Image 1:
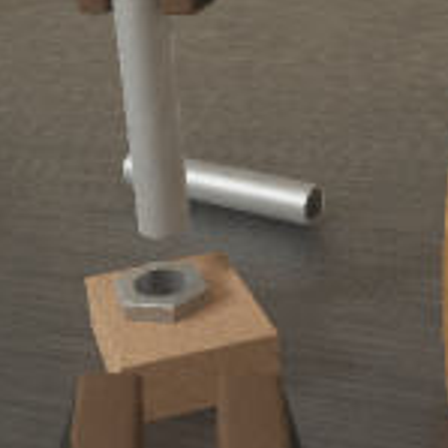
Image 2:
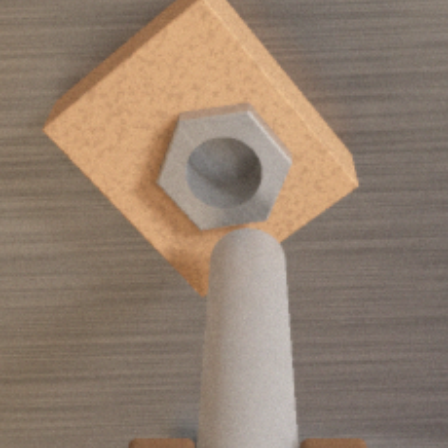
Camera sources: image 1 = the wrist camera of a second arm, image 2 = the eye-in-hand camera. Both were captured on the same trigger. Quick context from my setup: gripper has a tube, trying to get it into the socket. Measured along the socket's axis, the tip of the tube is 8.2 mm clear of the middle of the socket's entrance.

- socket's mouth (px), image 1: (160, 282)
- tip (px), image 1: (164, 226)
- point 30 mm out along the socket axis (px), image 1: (148, 168)
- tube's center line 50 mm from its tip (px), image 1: (144, 30)
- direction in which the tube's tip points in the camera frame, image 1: [0.08, 0.90, 0.44]
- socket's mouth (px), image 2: (223, 173)
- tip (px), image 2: (247, 262)
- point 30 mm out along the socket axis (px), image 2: (219, 252)
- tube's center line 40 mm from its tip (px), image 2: (247, 396)
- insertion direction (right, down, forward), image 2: [0.00, -0.48, 0.88]
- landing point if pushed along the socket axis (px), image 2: (247, 241)
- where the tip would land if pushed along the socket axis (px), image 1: (167, 255)

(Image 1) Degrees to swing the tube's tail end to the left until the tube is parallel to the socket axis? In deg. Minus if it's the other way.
0.0

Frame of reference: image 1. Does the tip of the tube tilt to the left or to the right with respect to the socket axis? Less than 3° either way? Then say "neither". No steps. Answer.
neither

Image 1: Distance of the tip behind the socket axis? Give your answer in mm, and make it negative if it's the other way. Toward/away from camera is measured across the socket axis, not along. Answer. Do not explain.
14

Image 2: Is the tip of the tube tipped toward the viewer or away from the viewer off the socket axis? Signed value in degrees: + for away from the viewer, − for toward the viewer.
0.0

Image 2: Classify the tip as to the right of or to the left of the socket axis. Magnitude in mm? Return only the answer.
right, 4 mm
